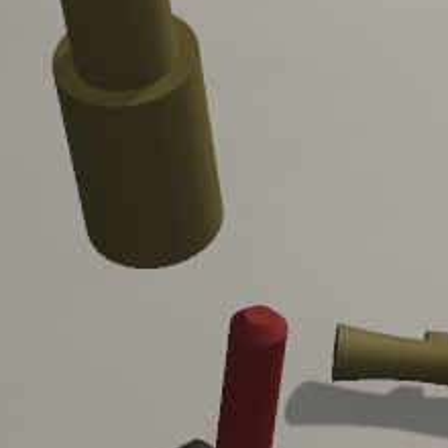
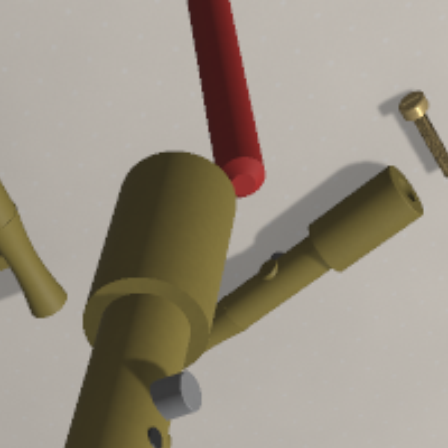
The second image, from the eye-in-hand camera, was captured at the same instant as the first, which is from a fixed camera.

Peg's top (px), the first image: [260, 315]
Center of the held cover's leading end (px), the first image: [155, 220]
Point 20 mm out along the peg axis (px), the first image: [280, 155]
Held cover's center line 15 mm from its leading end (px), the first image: [135, 108]
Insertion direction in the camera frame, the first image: [-0.11, 0.81, 0.58]
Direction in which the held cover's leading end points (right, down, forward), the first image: [0.08, 0.71, 0.70]
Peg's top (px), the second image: [242, 184]
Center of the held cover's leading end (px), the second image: [177, 201]
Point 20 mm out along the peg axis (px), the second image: [262, 291]
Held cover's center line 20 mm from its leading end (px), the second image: [147, 318]
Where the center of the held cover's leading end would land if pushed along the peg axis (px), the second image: [169, 142]
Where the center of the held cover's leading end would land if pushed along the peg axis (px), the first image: [147, 309]

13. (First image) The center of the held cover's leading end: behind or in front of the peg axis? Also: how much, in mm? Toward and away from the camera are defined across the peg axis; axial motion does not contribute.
1.0 mm in front

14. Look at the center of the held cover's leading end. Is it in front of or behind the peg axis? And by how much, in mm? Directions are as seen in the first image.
1.0 mm in front

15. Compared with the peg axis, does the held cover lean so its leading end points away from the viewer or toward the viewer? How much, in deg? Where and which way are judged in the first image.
9° away

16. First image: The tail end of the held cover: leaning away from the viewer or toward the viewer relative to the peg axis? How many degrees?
9° toward

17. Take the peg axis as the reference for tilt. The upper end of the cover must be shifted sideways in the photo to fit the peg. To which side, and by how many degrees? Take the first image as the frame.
Right, 10°

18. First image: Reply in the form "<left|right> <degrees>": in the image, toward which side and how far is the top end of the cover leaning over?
left 10

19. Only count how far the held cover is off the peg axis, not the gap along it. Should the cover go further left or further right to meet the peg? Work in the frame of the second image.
right
